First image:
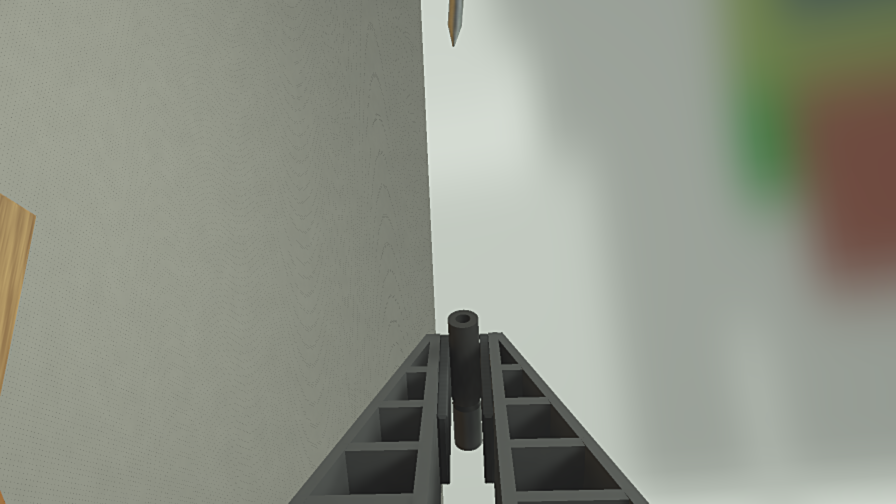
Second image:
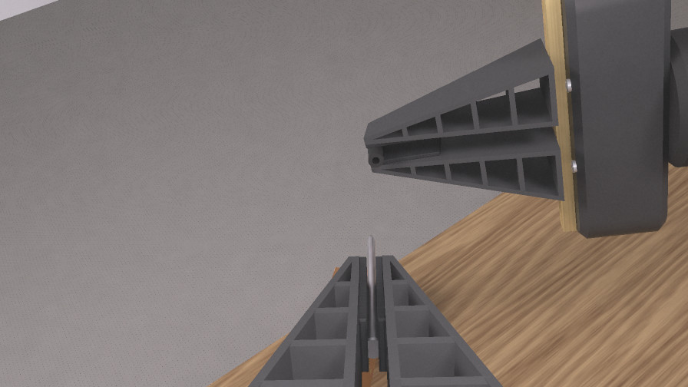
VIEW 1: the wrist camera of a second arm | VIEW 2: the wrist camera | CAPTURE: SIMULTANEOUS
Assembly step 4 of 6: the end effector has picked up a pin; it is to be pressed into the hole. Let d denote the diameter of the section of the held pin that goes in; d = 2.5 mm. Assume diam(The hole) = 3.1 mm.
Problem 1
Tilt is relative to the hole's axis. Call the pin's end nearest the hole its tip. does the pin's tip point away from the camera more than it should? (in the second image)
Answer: yes
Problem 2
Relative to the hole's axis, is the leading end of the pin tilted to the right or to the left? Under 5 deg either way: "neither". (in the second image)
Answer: neither
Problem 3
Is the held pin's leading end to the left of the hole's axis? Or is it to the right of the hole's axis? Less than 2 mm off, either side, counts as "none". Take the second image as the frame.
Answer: left
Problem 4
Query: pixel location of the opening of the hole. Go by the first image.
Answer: (462, 318)
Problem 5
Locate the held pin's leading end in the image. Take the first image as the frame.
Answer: (453, 46)
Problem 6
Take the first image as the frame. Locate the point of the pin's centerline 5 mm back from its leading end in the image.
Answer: (455, 17)
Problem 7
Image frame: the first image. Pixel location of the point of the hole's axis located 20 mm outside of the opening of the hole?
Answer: (459, 233)
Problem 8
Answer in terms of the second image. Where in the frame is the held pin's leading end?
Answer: (370, 235)
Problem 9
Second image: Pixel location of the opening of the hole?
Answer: (375, 160)
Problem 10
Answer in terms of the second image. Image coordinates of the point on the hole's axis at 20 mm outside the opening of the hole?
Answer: (376, 183)
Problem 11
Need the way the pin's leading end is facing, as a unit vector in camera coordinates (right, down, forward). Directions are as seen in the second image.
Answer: [0.03, -0.40, 0.92]
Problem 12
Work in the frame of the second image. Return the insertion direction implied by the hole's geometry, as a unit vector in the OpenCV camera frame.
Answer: [0.03, -0.49, 0.87]
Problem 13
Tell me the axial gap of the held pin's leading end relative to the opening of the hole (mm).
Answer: 55.2
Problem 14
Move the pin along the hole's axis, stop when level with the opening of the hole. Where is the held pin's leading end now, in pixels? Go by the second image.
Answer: (369, 161)
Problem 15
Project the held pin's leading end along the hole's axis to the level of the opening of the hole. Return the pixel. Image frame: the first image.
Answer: (464, 311)
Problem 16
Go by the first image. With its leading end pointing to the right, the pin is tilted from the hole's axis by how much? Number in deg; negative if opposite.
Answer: -6
